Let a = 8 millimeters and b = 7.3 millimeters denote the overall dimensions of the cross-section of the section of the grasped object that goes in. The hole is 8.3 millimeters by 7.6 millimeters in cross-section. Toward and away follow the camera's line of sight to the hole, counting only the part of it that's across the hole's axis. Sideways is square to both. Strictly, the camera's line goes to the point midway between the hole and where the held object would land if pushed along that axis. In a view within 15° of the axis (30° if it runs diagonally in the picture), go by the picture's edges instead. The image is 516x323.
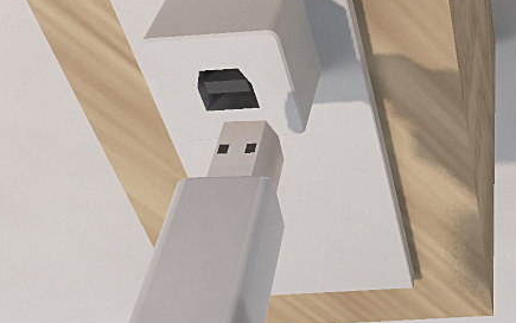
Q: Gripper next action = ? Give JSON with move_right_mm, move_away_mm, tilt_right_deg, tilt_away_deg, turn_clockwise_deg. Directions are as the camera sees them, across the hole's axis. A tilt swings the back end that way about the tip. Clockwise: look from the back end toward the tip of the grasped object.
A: {"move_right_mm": -5.5, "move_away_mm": 3.3, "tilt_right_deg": -2, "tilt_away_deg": 0, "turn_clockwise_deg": -5}
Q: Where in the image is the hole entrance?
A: (225,89)
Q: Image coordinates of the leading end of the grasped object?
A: (250,140)
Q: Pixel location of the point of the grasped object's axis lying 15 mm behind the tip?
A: (228,221)
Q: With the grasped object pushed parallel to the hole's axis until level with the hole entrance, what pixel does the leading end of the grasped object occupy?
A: (268,87)
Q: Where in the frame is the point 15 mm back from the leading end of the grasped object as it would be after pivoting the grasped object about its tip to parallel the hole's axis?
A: (223,220)
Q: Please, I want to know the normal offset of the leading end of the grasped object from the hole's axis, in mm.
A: 6
